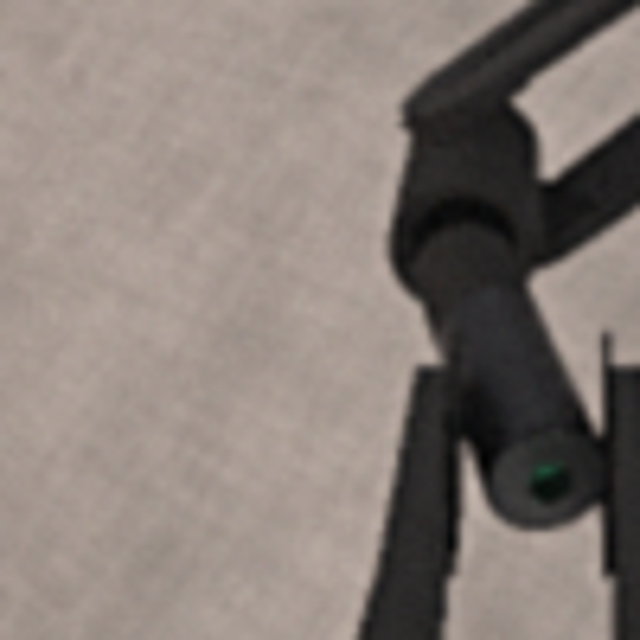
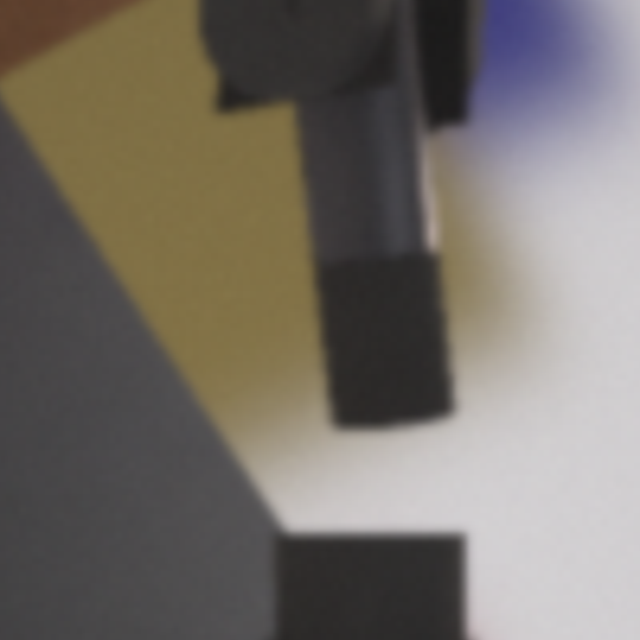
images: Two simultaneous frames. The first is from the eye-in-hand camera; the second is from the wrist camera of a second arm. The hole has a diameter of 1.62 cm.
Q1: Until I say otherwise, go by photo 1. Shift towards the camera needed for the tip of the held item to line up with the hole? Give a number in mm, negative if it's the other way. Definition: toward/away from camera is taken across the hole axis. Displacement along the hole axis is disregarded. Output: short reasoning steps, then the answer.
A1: Photo 1: leading end at (463, 270), hole at (462, 251)
Photo 2: leading end at (394, 421), hole at (371, 532)
Let g be the gap along the axis, d the offset away from photo 1's camera, and s the offset to the right in photo 1
s ≈ 0.4 mm
In photo 1 it looks 2.7 mm out along the axis: 0.46 g + 0.89 d = 2.7
In photo 2 it looks 12.7 mm out along the axis: 1.0 g = 12.7
Solving: g = 12.7 mm, d = -3.5 mm
Answer: -3.5
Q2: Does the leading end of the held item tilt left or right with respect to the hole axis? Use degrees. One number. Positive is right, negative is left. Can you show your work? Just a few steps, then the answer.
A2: Leading end at (463, 270)
50 mm back along its center line: (548, 481)
If it were straight, that would be at (438, 490)
The difference has a component of 108.2 px right
At about 9.32 px/mm, that's 108.2 / 9.32 = 11.6 mm
Its rear end leans asin(11.6 / 50) = 13° that way, so its leading end points left
Answer: -13
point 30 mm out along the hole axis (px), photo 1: (449, 359)
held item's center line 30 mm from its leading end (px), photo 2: (364, 158)
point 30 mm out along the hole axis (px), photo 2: (371, 275)
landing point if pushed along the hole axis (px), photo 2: (394, 532)
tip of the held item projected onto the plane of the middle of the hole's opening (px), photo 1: (468, 229)
